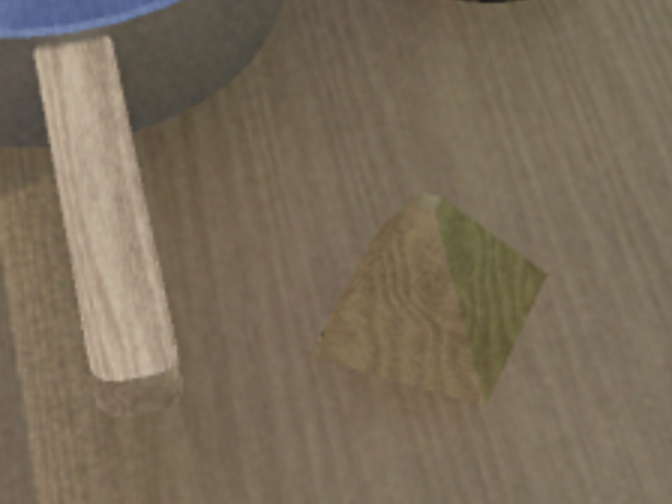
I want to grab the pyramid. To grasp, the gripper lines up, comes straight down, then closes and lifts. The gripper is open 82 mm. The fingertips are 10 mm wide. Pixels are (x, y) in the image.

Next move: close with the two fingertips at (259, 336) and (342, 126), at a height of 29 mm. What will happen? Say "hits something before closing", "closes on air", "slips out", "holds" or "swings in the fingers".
closes on air
